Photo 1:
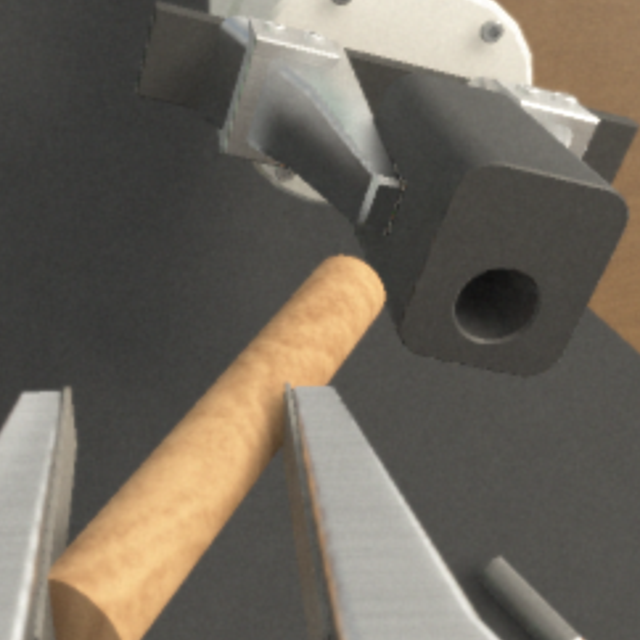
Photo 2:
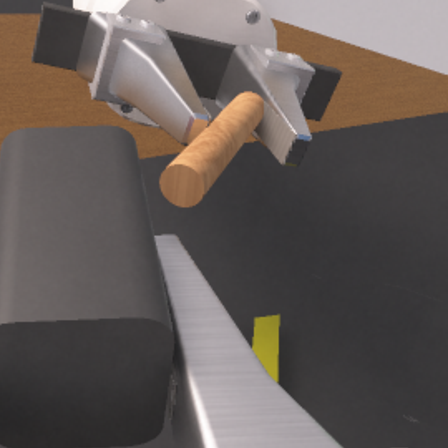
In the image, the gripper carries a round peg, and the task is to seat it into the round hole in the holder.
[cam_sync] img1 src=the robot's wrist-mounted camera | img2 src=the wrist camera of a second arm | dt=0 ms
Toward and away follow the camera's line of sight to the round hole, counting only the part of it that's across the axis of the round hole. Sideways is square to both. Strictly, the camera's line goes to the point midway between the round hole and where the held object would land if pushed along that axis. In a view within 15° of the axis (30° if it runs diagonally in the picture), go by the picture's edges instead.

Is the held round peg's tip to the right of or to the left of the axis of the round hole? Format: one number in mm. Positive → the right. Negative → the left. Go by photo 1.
-16.8
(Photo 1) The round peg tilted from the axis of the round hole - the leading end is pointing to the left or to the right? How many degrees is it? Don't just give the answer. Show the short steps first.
Leading end at [349, 288]
50 mm back along its center line: [140, 546]
If it were straight, that would be at [456, 578]
The difference has a component of 277.8 px to the left
At about 10.82 px/mm, that's 277.8 / 10.82 = 25.7 mm
Its back end leans asin(25.7 / 50) = 31° that way, so its leading end points to the right
=> Right, 31 degrees
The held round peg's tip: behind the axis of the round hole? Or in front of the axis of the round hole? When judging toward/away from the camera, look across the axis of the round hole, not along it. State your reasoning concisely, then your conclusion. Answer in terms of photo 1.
Photo 1: leading end at [349, 288], round hole at [496, 306]
Photo 2: leading end at [181, 186], round hole at [71, 210]
Let g be the gap along the axis, d the offset away from photo 1's camera, and s the offset to the right in photo 1
s ≈ -16.8 mm
In photo 1 it looks -11.5 mm out along the axis: 0.59 g + 0.81 d + 0.08 s = -11.5
In photo 2 it looks 4.4 mm out along the axis: 0.67 g - 0.54 d + 0.51 s = 4.4
Solving: g = 5.8 mm, d = -16.8 mm
=> In front
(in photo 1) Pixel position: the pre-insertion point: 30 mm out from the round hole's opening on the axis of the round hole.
[583, 441]
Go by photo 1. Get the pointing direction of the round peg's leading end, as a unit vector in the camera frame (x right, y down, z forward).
[0.53, -0.42, 0.73]
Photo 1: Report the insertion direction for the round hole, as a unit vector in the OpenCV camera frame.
[-0.01, -0.41, 0.91]
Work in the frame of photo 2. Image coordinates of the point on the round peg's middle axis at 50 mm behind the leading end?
[240, 117]
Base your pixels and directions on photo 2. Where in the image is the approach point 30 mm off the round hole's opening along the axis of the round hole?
[68, 128]
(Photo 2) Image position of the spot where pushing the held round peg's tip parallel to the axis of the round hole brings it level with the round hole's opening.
[186, 204]
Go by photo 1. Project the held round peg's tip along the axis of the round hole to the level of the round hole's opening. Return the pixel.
[341, 268]
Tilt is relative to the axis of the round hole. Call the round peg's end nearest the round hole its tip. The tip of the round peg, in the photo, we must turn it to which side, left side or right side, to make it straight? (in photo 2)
right
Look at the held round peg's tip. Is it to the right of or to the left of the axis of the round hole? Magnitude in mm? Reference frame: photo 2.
Right, 23.6 mm
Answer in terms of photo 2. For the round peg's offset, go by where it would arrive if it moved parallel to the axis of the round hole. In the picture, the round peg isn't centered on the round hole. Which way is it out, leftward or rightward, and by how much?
Rightward, 23.6 mm
